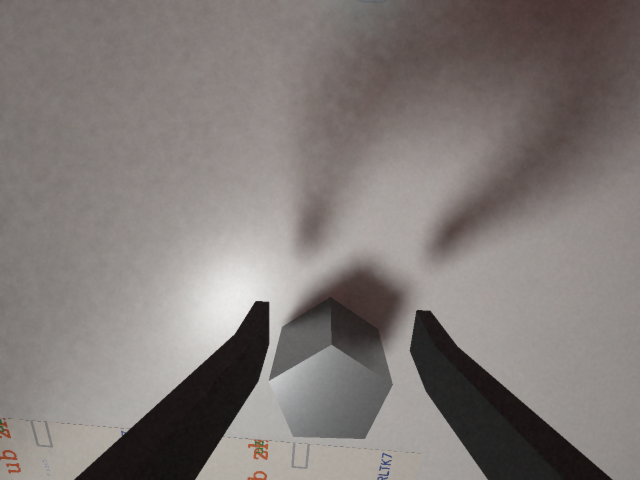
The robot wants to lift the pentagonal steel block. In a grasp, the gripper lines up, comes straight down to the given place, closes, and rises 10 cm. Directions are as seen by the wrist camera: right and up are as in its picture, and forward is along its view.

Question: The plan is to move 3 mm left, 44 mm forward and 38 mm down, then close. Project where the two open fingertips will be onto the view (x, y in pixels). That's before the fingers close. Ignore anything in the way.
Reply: [277, 369] and [384, 375]

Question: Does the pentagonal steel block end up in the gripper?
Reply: Yes.

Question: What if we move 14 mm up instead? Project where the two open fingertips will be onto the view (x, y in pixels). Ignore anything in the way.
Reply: [269, 289] and [412, 297]

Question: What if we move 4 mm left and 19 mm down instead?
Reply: [260, 369] and [404, 377]

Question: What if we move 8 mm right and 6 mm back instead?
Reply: [287, 327] and [438, 336]

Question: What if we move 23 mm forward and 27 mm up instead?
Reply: [277, 255] and [398, 262]
